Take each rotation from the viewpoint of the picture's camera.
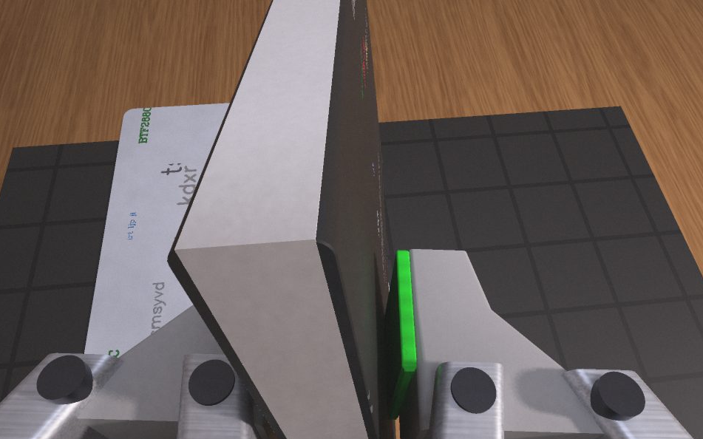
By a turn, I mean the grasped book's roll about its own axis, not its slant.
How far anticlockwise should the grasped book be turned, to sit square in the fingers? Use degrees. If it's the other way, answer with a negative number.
-9
